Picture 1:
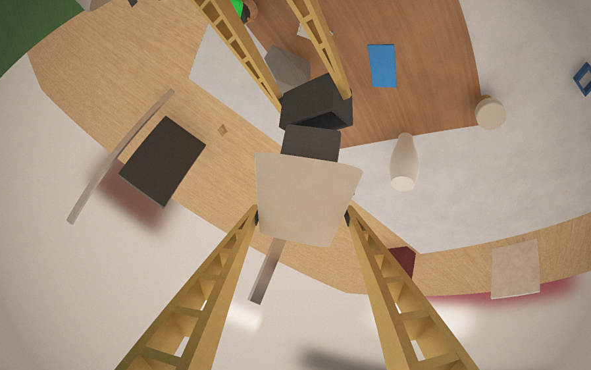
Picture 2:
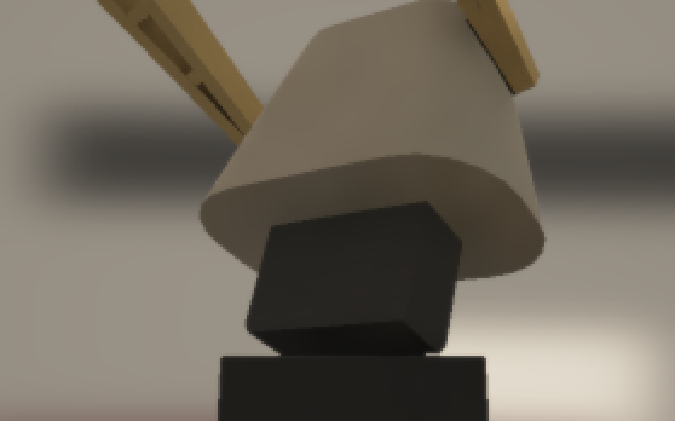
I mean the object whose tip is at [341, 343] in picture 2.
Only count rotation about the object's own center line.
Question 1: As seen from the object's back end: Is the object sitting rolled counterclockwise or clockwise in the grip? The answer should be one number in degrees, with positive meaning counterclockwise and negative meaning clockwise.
9

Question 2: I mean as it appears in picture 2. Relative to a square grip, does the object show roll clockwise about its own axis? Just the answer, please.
yes
